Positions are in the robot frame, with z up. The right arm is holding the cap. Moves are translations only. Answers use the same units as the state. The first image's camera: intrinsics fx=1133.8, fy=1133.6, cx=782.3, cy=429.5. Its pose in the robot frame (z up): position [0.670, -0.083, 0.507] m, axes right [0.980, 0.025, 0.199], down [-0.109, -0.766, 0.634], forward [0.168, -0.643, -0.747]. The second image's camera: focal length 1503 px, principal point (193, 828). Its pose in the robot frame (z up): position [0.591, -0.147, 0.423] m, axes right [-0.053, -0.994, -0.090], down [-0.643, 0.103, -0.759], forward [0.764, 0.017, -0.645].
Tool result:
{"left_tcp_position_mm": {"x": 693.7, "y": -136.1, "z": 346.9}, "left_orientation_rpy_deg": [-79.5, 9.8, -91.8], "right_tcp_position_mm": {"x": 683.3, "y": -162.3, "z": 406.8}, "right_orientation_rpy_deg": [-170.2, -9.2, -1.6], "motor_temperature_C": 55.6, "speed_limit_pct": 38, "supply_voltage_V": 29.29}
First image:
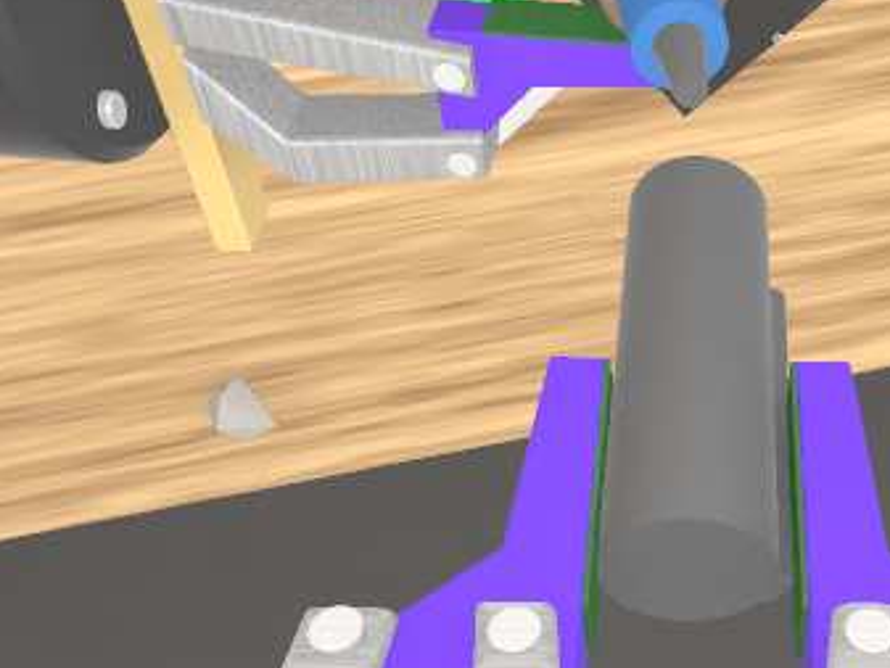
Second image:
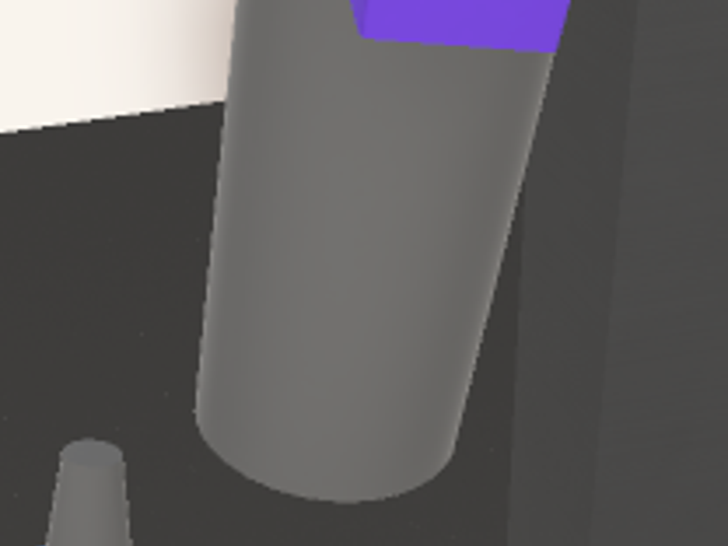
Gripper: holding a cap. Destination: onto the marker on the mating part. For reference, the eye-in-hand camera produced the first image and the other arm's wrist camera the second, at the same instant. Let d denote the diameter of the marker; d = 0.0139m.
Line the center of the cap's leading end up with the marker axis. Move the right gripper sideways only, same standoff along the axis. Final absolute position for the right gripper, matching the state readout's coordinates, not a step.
{"x": 682.8, "y": -146.7, "z": 409.5}

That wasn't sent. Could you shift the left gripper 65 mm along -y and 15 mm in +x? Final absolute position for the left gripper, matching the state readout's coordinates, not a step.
{"x": 708.7, "y": -201.1, "z": 346.9}

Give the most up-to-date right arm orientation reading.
[-170.2, -9.2, -1.6]
